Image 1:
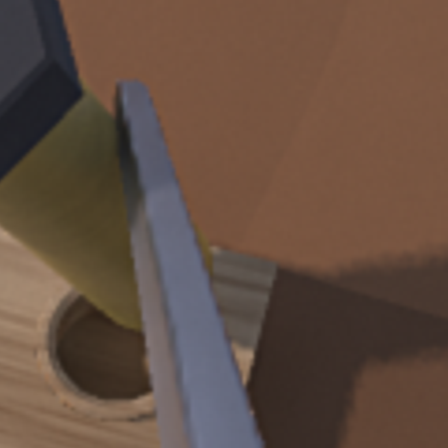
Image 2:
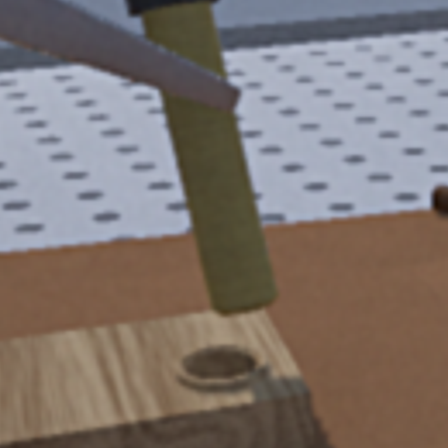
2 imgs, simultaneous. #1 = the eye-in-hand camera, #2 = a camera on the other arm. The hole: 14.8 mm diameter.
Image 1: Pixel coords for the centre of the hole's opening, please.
[118, 340]
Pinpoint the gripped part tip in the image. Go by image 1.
[154, 272]
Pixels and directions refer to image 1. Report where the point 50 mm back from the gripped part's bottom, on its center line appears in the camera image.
[11, 126]
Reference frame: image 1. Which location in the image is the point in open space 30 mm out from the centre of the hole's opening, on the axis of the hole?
[134, 274]
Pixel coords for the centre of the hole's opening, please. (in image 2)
[221, 361]
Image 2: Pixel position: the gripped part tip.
[246, 309]
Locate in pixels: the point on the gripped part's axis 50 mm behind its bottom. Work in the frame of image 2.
[188, 65]
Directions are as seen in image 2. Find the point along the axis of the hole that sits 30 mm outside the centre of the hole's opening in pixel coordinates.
[208, 227]
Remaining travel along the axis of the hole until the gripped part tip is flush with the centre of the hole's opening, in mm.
11.9 mm
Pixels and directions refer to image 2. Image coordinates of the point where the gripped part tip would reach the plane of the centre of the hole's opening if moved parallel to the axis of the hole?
[251, 361]
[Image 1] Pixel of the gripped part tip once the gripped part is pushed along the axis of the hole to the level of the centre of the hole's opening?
[147, 298]
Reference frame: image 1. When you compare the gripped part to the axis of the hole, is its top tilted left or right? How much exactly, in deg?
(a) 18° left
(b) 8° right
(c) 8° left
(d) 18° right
a
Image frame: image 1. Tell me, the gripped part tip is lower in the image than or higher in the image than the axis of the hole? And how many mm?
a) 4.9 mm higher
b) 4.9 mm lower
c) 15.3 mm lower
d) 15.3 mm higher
a
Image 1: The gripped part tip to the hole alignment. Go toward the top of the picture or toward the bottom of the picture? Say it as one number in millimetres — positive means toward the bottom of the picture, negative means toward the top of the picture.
4.9
